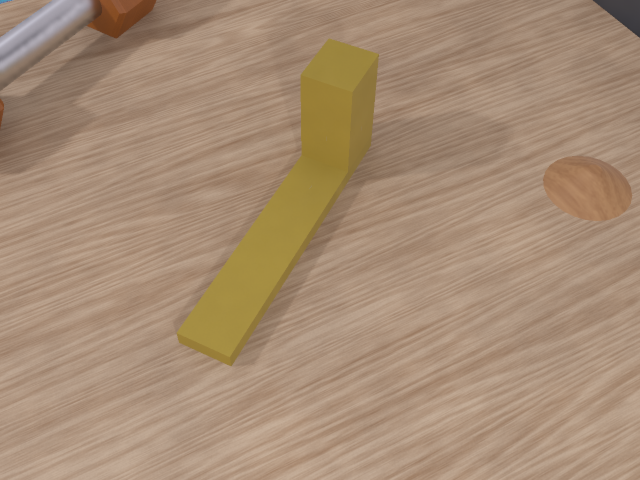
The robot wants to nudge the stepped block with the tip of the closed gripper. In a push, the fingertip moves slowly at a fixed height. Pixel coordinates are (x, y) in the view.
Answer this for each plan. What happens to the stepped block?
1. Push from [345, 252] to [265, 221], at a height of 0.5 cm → It slides, and turns clockwise by about 25° (seen from above).
